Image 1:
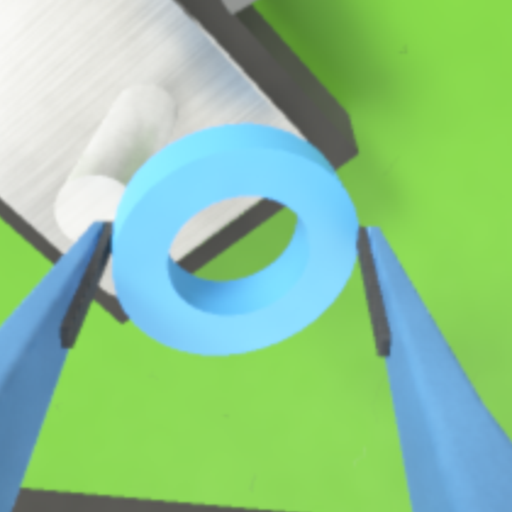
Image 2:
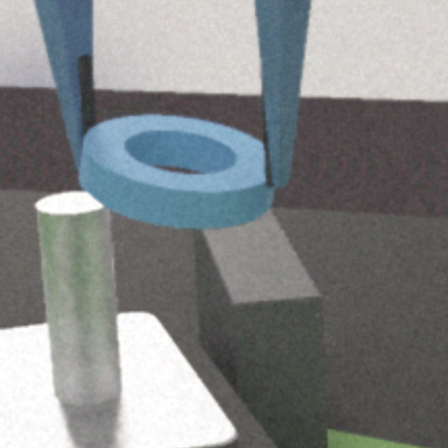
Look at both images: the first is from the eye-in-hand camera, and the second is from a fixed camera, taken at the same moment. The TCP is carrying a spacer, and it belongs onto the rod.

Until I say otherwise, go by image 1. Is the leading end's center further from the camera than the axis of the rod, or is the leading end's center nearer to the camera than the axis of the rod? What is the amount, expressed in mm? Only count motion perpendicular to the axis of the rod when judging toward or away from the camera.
10 mm nearer
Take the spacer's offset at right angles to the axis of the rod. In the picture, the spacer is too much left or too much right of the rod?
Too much right
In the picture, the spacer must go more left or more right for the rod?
More left
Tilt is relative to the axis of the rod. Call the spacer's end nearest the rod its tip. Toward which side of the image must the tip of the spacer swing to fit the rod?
Right
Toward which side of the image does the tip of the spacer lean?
Left
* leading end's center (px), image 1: (232, 226)
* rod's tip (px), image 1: (97, 213)
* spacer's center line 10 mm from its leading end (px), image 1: (240, 256)
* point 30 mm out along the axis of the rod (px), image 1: (53, 305)
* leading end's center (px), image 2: (175, 188)
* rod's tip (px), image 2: (72, 202)
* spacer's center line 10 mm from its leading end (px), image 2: (180, 153)
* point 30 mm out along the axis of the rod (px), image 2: (64, 96)
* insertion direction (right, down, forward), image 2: [0.07, 0.96, 0.28]
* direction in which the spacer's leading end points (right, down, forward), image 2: [-0.11, 0.90, 0.41]
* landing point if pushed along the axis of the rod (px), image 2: (177, 210)
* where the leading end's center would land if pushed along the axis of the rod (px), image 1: (234, 211)
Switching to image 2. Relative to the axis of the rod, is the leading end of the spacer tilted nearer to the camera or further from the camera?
further
